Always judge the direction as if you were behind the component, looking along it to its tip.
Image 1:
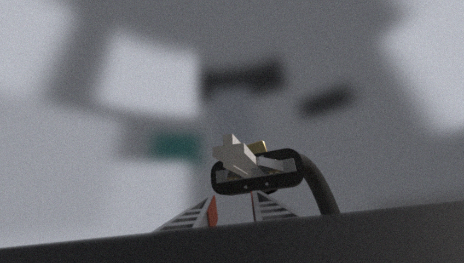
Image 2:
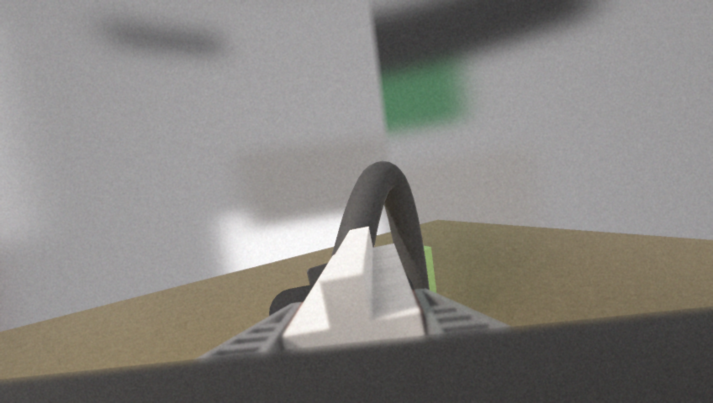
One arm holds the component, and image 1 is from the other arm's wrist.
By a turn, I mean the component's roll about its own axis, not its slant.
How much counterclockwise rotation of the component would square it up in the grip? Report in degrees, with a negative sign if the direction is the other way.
-4

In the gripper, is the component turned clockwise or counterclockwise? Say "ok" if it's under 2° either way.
Counterclockwise

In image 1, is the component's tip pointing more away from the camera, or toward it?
Toward
